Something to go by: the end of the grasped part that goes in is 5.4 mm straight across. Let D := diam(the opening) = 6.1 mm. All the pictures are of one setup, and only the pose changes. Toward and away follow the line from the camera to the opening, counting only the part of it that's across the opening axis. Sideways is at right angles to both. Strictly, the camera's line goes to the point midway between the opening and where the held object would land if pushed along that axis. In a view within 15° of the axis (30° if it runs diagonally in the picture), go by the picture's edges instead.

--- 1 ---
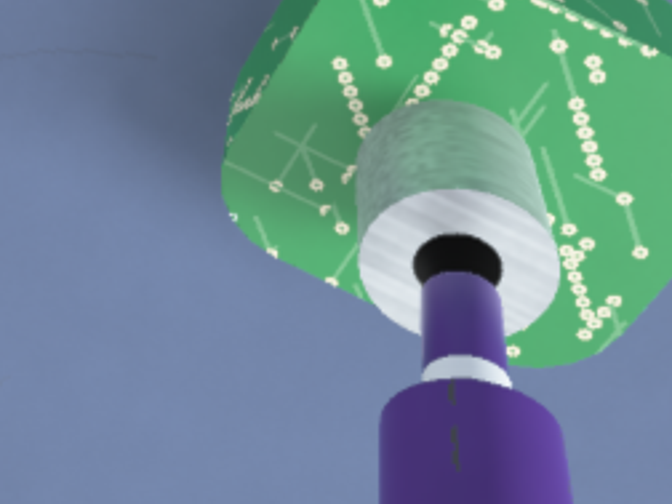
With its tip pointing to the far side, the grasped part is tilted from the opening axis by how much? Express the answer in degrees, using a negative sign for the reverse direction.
-8
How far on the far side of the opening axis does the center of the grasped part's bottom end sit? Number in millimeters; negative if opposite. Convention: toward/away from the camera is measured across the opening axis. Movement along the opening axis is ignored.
-1
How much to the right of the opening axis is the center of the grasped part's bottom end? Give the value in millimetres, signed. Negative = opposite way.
0
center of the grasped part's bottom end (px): (459, 297)

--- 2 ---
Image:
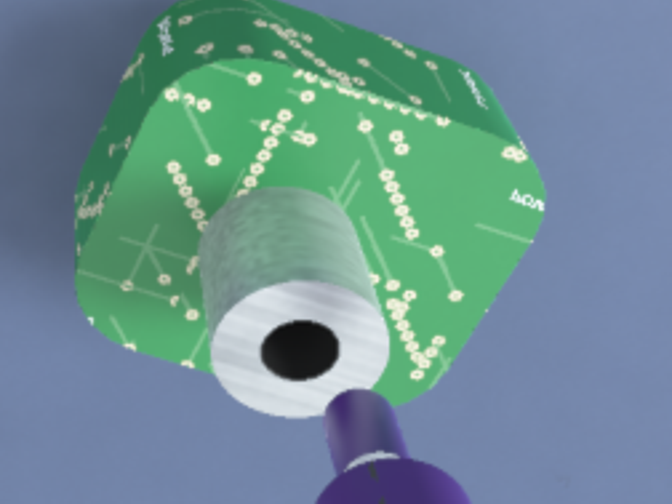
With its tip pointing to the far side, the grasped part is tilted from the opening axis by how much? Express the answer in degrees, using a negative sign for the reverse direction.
9
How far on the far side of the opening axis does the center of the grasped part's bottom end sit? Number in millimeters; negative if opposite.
2
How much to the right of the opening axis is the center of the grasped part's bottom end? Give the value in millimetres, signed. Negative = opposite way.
3
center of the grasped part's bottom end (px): (357, 417)

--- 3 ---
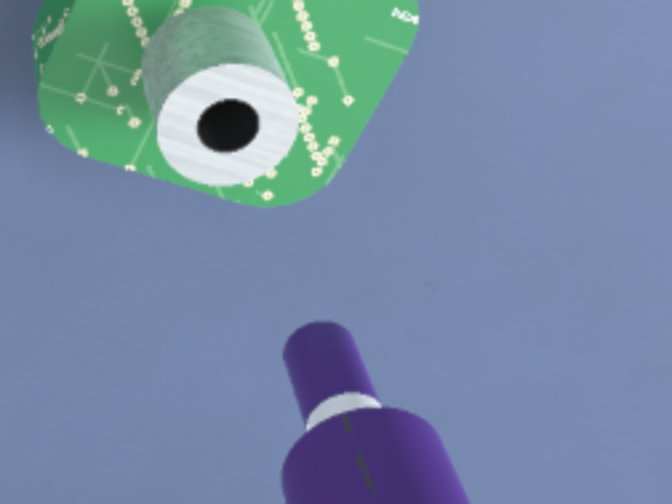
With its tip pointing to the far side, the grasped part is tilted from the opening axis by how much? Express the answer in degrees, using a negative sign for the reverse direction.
0
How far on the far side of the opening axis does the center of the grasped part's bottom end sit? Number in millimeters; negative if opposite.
-1
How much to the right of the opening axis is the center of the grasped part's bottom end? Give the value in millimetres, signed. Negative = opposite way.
1
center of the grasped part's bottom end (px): (318, 348)

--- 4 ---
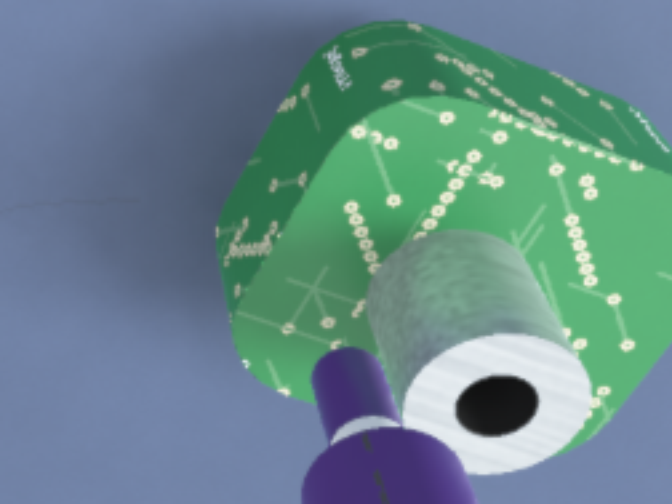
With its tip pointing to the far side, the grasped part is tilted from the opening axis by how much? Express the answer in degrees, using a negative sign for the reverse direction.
3
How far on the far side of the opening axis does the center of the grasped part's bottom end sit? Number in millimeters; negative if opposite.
-7
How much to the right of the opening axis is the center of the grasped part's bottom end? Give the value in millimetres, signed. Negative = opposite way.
-10
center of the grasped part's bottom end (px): (346, 374)

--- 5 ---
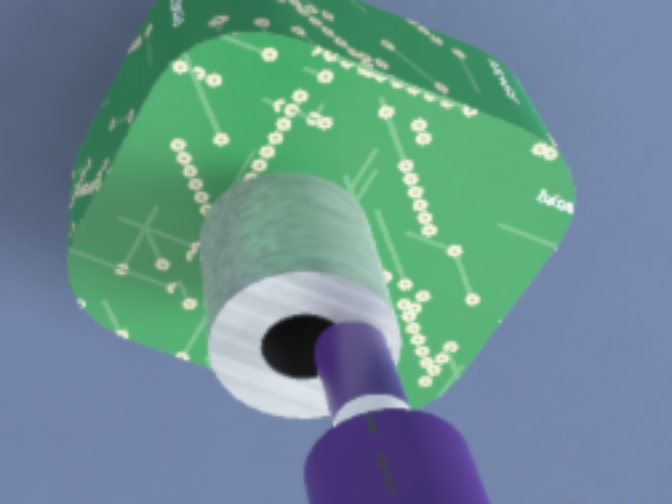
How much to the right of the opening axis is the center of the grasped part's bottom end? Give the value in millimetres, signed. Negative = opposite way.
3
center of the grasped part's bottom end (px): (350, 347)

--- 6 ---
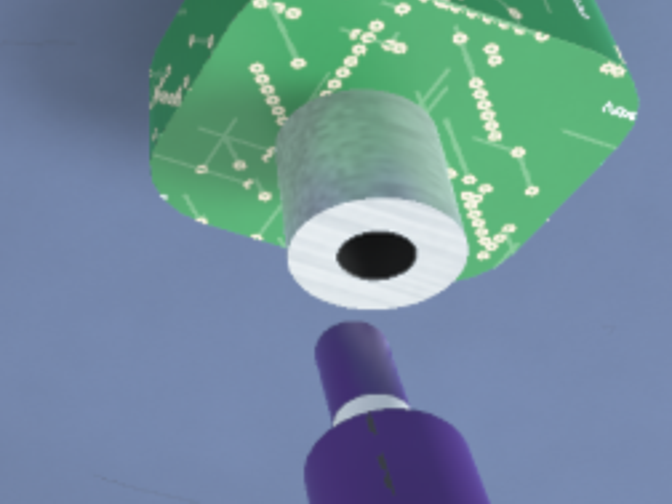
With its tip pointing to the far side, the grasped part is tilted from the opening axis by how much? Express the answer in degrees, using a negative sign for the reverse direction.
11
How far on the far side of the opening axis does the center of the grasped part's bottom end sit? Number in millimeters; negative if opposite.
-2
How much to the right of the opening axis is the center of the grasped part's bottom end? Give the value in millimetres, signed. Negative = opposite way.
-3
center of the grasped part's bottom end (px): (350, 347)

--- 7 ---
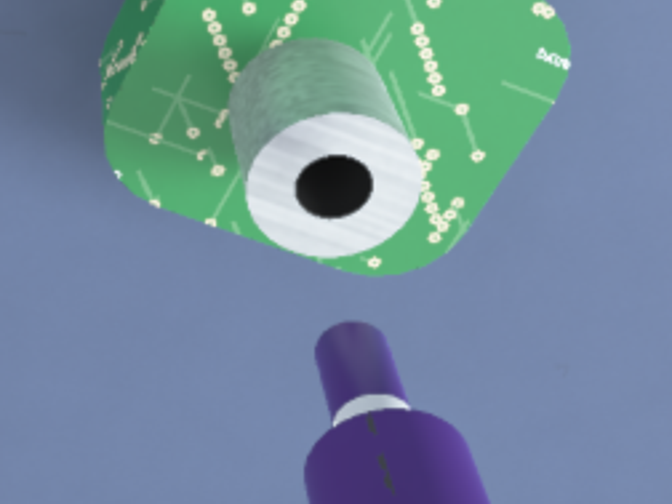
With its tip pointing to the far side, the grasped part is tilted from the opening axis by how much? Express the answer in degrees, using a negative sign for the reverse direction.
0
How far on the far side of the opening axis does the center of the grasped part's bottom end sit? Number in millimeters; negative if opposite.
5
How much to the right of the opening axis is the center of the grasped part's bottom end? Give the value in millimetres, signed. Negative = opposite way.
-2
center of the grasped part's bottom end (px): (350, 347)

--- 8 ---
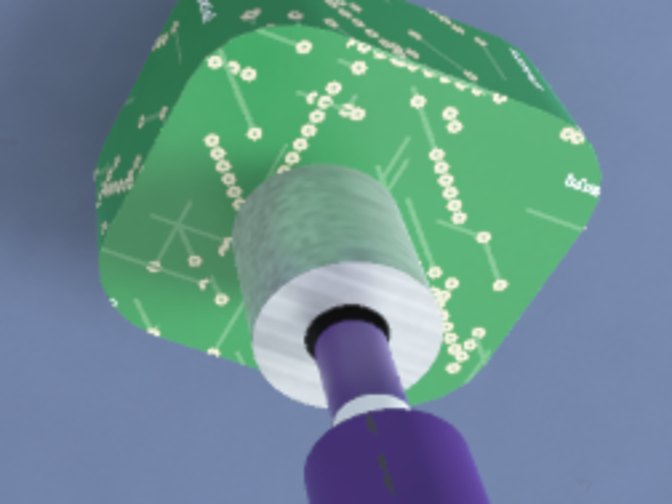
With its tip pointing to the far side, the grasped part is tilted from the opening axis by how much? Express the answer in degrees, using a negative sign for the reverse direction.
0
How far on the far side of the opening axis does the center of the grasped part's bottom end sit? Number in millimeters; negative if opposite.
0
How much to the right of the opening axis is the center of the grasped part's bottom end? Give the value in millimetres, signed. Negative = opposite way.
0
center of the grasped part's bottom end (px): (350, 347)
